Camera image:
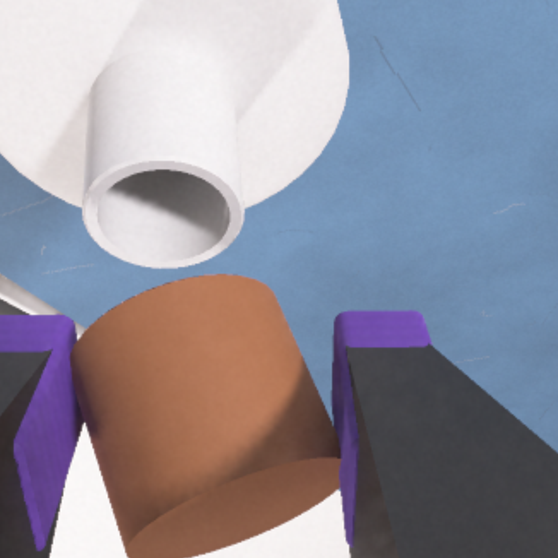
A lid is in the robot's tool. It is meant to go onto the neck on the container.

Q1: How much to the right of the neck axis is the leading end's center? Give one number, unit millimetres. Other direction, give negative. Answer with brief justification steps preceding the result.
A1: Leading end at (175, 338), neck at (164, 218)
Gap along the axis ≈ 11.2 mm
Pushed straight on, it lands at (173, 257)
Its miss has a component of 7.7 px to the right
Scale that way ≈ 9.19 px/mm
Offset = 7.7 / 9.19 = 0.8 mm
Answer: 0.8

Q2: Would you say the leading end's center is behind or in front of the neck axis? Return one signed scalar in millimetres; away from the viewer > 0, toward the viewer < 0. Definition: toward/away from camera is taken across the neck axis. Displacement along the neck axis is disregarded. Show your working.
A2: Leading end at (175, 338), neck at (164, 218)
Gap along the axis ≈ 11.2 mm
Pushed straight on, it lands at (173, 257)
Its miss has a component of 38.8 px away from the viewer
Scale that way ≈ 6.15 px/mm
Offset = 38.8 / 6.15 = 6.3 mm
Answer: 6.3

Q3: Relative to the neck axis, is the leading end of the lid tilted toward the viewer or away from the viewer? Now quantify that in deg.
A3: 6 deg toward

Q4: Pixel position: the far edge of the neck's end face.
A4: (166, 270)

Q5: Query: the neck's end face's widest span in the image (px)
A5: 162

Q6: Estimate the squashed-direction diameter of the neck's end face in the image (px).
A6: 112

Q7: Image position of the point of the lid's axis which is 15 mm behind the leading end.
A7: (223, 465)

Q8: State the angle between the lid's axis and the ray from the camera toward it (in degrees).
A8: 63

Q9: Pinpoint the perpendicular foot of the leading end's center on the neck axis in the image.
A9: (166, 301)
